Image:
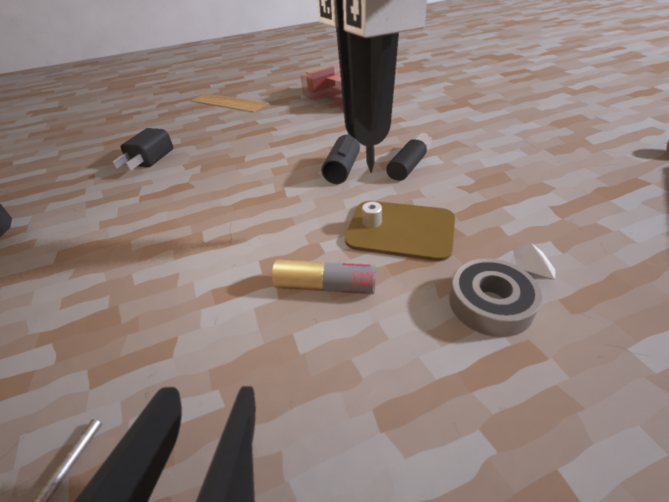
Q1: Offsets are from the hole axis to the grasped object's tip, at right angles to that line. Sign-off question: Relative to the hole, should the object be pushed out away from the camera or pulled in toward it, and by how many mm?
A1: Out away from the camera, 4.8 mm
